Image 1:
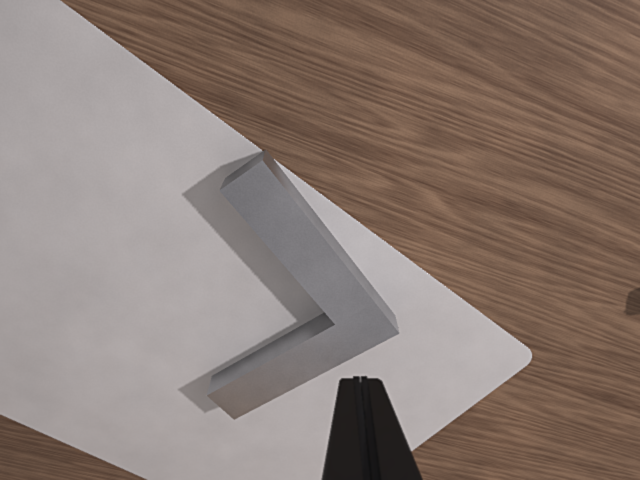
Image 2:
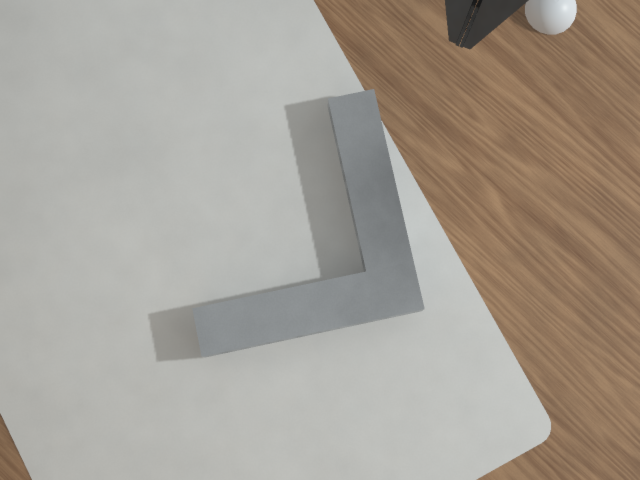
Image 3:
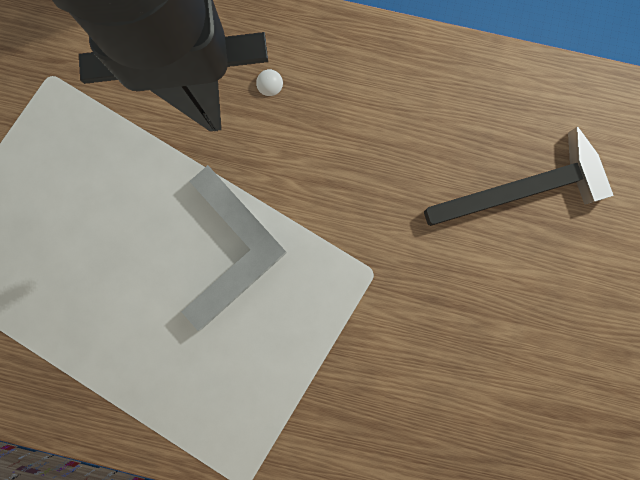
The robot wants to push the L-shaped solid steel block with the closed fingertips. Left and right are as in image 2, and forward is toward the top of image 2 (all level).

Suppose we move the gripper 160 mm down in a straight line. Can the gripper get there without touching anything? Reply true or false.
false
